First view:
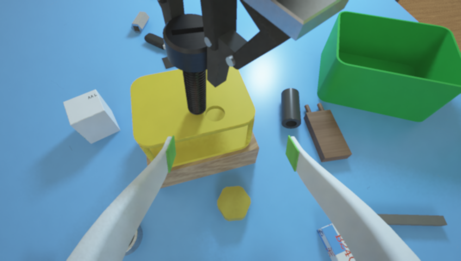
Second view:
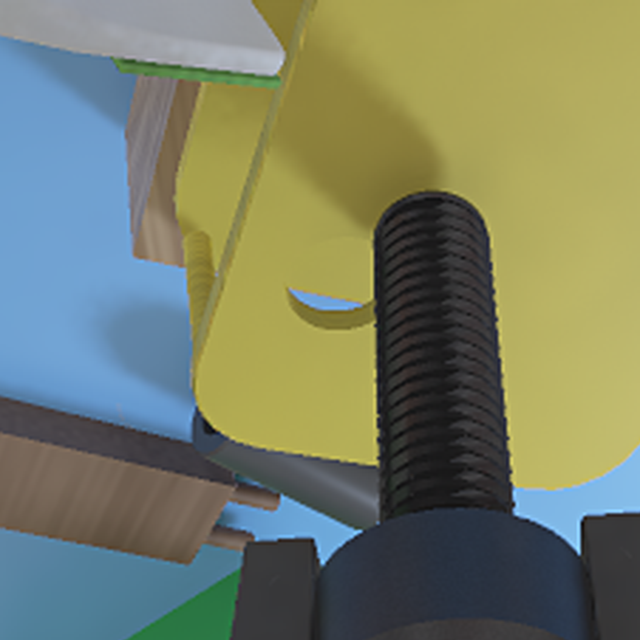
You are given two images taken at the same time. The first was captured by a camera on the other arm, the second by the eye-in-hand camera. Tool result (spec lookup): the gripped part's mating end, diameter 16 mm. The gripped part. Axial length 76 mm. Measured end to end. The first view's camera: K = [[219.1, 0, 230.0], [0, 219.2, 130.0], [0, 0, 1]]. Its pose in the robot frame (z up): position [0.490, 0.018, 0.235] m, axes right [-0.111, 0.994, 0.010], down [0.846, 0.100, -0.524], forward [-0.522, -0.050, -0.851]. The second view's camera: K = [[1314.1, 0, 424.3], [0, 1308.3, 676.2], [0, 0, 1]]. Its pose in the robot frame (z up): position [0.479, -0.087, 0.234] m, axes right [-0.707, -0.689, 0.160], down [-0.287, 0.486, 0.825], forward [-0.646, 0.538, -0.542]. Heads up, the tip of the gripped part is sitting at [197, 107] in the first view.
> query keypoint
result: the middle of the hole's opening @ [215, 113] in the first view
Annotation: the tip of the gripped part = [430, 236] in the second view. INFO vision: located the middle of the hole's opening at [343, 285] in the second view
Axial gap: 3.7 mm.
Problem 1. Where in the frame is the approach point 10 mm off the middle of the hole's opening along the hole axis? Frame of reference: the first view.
[214, 106]
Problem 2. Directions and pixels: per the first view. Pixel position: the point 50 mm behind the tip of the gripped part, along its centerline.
[194, 65]
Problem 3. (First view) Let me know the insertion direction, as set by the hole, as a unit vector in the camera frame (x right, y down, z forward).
[-0.01, 0.52, 0.85]
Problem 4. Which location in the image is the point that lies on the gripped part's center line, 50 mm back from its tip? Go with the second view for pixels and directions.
[447, 522]
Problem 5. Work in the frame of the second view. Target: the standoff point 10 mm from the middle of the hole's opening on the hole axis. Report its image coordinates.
[352, 333]
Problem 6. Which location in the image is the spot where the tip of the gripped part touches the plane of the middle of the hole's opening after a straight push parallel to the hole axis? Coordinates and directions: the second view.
[426, 219]
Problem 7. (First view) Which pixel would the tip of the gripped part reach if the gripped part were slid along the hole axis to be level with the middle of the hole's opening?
[197, 109]
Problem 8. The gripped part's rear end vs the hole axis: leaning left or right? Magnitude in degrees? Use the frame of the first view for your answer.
right, 4°
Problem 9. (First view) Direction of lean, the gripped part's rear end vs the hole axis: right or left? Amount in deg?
right, 4°
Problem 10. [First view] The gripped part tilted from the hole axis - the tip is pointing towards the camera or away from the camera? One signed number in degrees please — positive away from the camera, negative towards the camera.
6
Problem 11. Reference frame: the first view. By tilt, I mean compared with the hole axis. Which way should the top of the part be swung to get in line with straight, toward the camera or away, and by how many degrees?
Away from the camera, 6°
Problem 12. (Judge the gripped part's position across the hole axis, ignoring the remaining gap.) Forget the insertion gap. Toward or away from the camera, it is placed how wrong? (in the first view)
Too far away from the camera
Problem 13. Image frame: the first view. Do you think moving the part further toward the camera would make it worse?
No
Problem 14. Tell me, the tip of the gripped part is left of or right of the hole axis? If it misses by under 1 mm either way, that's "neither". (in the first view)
left
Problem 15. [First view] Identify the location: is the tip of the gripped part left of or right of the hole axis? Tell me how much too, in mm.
left, 14.4 mm
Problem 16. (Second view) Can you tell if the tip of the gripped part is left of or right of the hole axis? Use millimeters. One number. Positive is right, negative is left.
13.4
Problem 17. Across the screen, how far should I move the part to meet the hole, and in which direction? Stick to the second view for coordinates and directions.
13.4 mm to the left
